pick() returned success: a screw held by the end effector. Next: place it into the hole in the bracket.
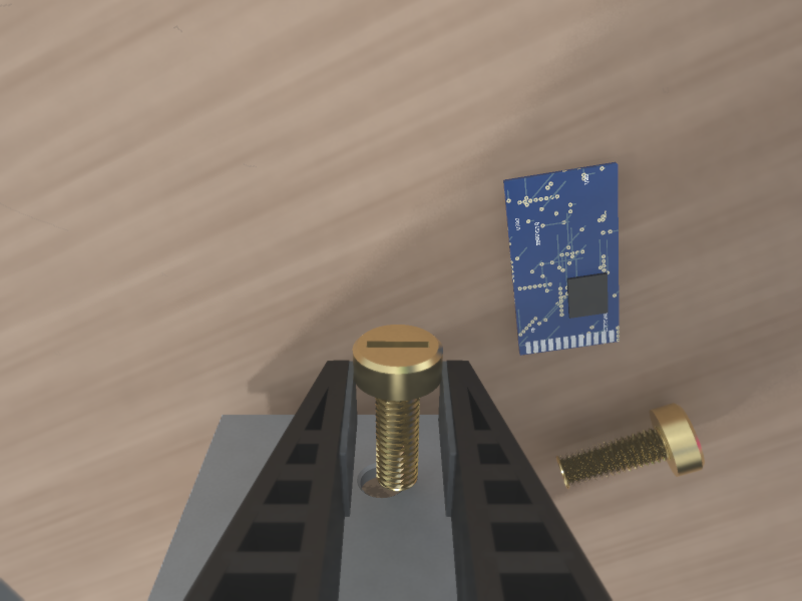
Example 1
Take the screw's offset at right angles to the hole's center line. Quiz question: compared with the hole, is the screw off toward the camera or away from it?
Toward it
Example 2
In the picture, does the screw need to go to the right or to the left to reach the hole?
It needs to go to the left.
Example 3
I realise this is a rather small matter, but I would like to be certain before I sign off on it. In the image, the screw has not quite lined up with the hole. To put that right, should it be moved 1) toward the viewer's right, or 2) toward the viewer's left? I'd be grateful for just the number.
2
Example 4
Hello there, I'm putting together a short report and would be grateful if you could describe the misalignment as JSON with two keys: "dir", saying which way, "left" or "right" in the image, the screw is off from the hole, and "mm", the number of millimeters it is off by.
{"dir": "right", "mm": 3.5}
